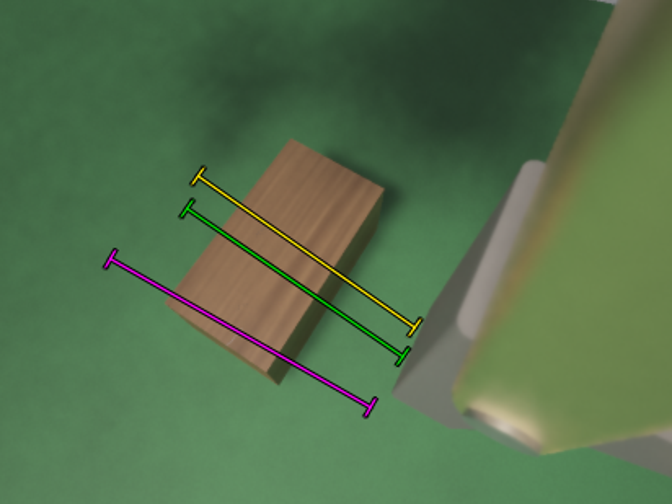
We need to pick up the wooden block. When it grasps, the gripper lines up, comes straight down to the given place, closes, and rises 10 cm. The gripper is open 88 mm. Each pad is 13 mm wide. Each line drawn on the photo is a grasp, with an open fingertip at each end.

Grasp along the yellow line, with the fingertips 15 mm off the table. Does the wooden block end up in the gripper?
Yes.
